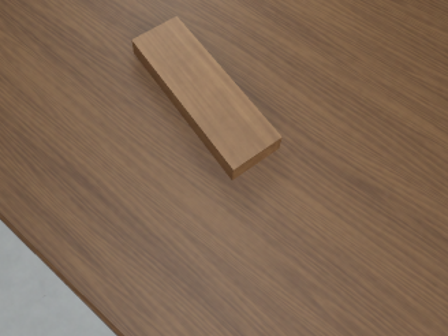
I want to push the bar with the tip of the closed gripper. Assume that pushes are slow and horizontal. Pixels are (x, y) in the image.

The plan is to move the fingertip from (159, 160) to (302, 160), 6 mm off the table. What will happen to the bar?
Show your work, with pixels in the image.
In the image, it goes mostly right.
The center of mass is at (202, 91).
The push's line passes below the center of mass.
Pushing right, below the center of mass, turns it counterclockwise.
Answer: It slides, and turns counterclockwise by about 25° (seen from above).
